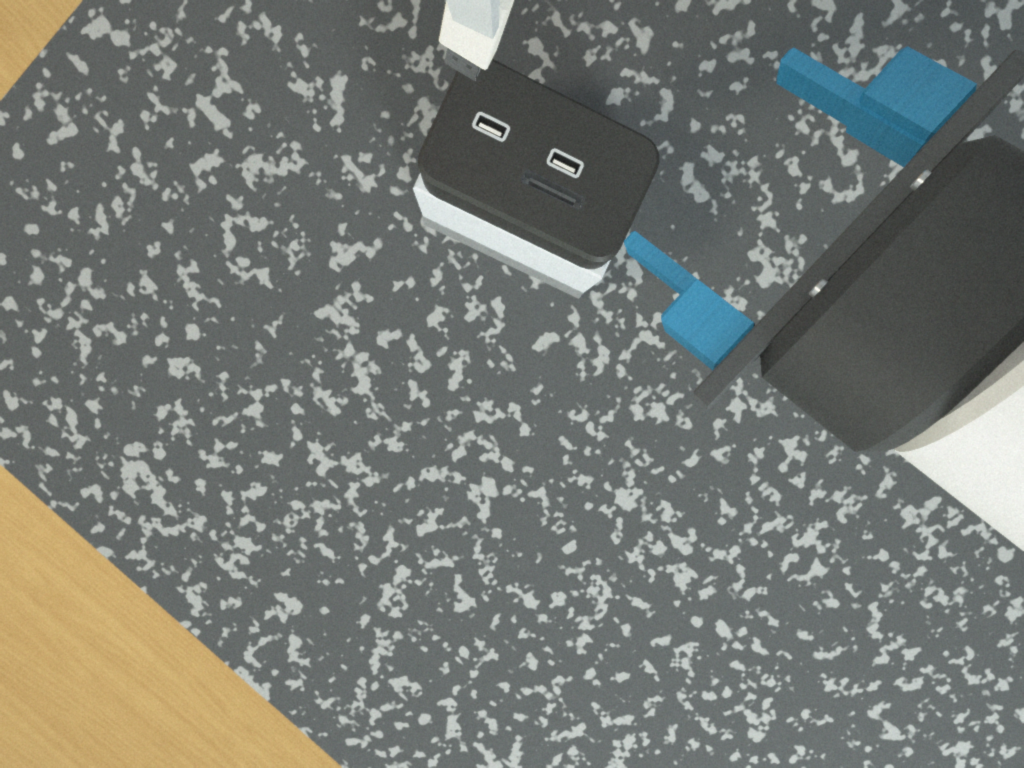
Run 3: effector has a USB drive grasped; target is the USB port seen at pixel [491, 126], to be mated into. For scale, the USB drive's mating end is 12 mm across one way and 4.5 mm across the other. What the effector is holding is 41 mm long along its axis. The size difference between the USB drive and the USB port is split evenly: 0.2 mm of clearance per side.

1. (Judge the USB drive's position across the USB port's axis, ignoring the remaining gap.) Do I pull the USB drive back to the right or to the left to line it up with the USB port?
right

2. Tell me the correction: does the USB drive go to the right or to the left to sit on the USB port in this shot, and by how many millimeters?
To the right, 11 millimeters

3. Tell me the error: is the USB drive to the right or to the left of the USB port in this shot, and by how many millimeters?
To the left, 11 millimeters

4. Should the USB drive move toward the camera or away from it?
toward

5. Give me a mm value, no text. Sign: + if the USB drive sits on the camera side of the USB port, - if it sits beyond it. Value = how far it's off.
-6

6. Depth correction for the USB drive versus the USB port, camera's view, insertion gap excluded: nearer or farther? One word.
nearer

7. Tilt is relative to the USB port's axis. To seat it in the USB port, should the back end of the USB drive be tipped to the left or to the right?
left

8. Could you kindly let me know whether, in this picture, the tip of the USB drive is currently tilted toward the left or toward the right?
The tip is tilted toward the left.

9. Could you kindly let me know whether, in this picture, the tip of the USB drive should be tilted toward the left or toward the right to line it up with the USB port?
The tip should be tilted toward the right.

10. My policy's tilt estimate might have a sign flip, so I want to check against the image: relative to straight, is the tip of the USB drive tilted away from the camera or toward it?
The tip is tilted toward the camera.

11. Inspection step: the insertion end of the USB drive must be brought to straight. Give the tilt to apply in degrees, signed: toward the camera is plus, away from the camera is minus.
-4°

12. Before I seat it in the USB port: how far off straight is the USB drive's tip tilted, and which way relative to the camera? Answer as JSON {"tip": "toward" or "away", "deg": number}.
{"tip": "toward", "deg": 4}
